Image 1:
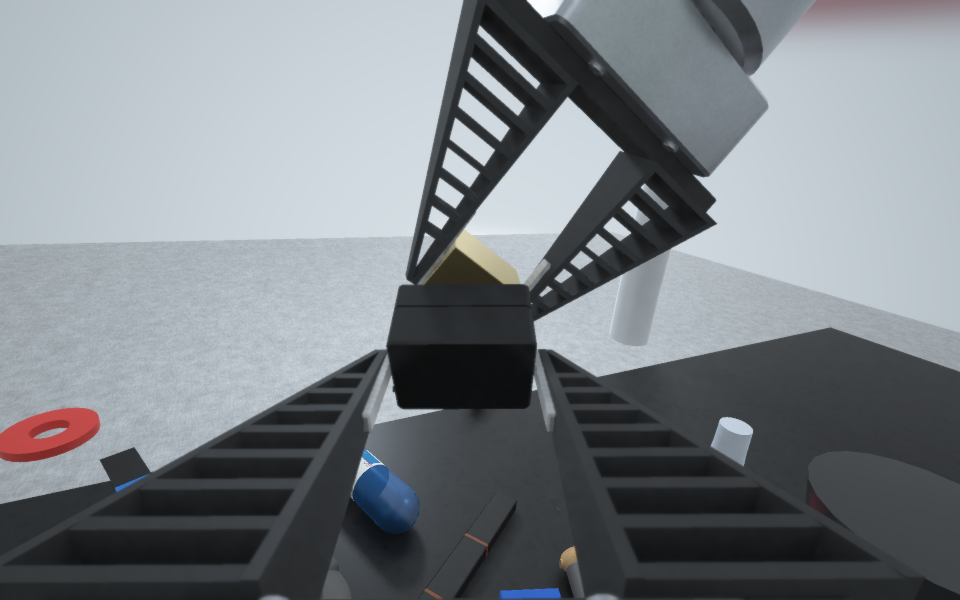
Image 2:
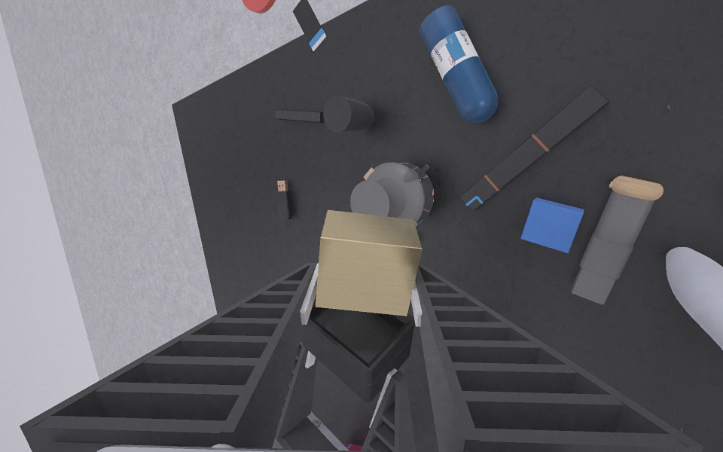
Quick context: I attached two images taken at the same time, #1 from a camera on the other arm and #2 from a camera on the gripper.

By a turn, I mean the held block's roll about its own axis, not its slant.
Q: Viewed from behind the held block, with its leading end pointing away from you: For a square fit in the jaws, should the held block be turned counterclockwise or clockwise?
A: clockwise
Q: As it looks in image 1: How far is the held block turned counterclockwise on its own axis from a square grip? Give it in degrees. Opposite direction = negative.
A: -2
